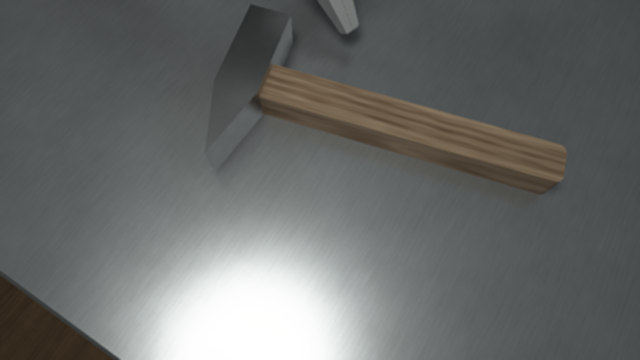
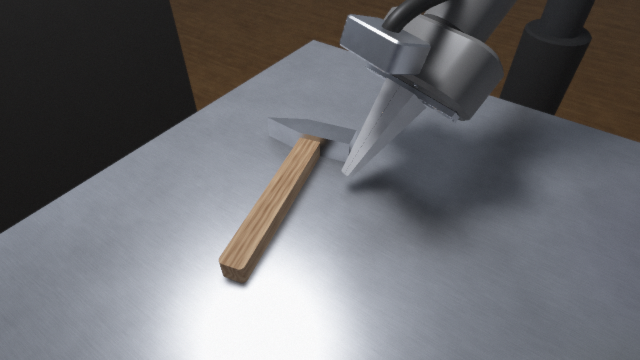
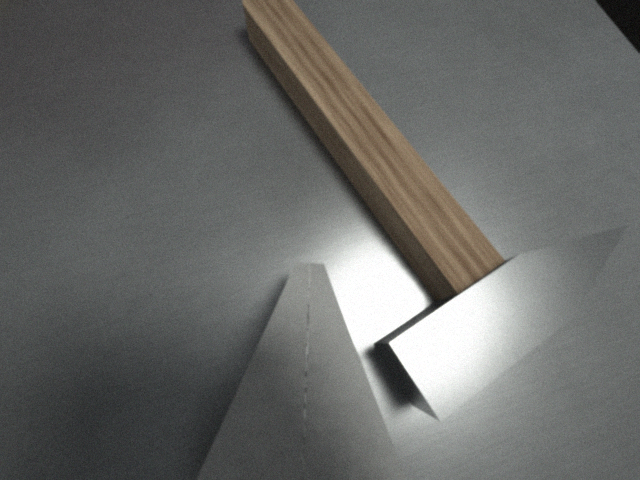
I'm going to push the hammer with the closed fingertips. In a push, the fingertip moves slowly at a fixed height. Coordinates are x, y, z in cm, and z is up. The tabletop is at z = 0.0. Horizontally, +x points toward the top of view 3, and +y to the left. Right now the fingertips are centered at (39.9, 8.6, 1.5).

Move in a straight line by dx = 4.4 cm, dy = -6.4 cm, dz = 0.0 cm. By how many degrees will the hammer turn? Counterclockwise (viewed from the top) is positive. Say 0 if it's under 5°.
-44
